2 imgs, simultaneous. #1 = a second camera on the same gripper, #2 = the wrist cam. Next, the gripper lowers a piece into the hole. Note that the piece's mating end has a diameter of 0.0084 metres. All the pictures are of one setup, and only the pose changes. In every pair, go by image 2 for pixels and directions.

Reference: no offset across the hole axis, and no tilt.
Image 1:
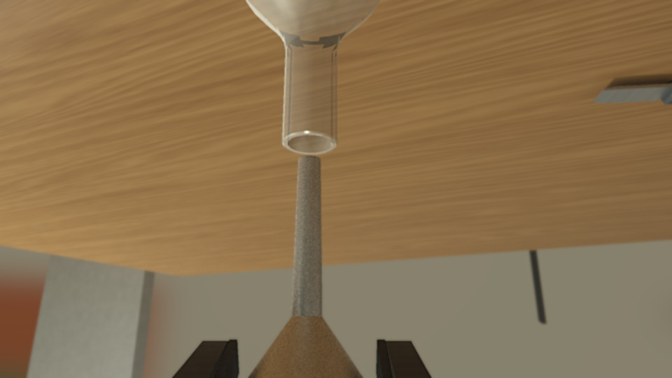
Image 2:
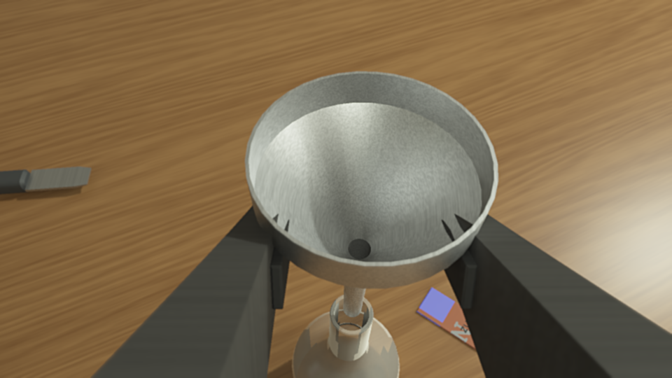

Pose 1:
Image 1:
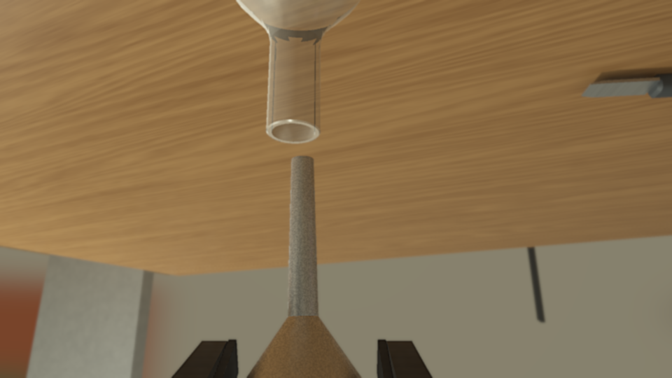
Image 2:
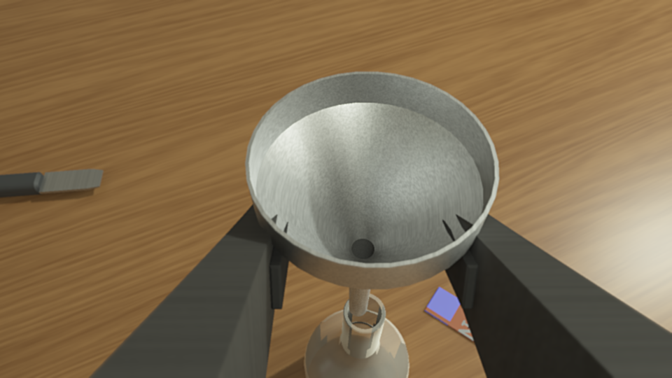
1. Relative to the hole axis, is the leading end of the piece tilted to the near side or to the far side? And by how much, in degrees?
0.4° to the far side
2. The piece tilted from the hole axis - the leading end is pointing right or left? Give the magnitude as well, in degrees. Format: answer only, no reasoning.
1.0° right
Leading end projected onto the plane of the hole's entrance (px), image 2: (356, 317)
